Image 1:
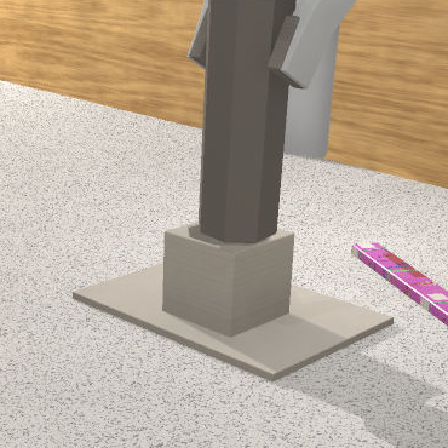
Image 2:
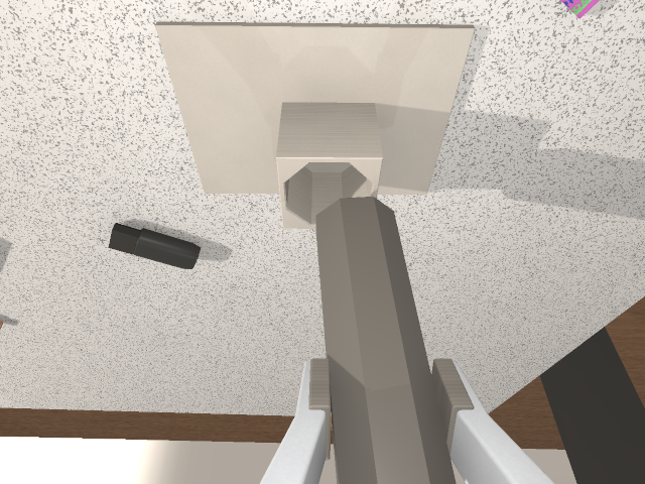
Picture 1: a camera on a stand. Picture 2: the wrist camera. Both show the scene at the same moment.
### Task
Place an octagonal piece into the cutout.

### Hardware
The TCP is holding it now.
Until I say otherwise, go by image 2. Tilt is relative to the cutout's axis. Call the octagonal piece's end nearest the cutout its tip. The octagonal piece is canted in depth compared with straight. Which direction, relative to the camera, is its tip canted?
Toward the camera

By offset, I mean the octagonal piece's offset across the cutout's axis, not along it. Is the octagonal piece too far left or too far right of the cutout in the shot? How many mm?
Right, 11.2 mm

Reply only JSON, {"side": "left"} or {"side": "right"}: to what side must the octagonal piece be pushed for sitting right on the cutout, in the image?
{"side": "left"}

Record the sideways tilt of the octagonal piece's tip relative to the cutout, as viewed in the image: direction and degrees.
Left, 3.9°

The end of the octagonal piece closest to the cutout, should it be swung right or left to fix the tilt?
It should be swung right.

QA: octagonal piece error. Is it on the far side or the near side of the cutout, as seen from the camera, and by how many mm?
Far side, 10.0 mm

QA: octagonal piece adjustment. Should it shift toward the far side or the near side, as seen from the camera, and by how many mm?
Near side, 10.0 mm
